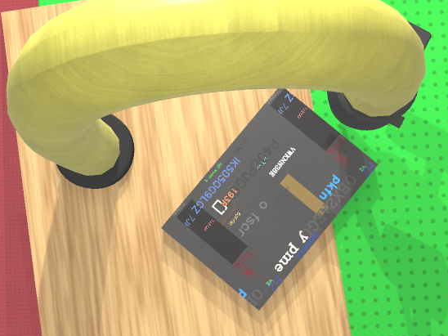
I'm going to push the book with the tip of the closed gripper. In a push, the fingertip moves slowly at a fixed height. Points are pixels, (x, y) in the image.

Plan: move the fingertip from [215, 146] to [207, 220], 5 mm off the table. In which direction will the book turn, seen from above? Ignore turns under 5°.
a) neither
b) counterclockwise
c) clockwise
b
